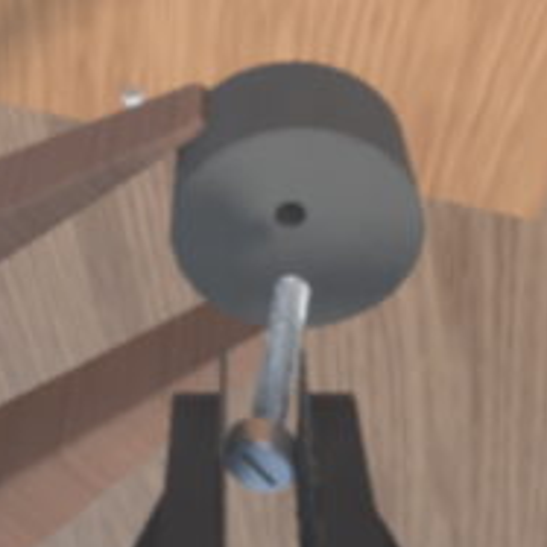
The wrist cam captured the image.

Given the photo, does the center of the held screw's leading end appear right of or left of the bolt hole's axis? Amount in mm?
Left, 0.5 mm
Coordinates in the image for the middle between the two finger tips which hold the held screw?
[261, 419]
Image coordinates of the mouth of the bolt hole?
[290, 214]
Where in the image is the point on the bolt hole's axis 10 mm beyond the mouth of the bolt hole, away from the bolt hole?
[295, 272]
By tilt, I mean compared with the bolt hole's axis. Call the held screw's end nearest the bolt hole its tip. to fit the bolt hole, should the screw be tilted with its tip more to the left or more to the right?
left
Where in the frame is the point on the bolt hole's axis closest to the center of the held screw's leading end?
[296, 281]
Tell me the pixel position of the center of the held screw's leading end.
[292, 287]
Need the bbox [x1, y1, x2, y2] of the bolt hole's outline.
[274, 201, 306, 227]
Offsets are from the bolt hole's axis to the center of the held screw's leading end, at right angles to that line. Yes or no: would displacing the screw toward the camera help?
Yes
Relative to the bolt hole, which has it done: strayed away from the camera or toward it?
away
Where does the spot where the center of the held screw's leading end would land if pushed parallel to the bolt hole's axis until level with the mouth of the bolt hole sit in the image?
[287, 221]
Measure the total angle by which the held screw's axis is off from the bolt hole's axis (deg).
12 degrees
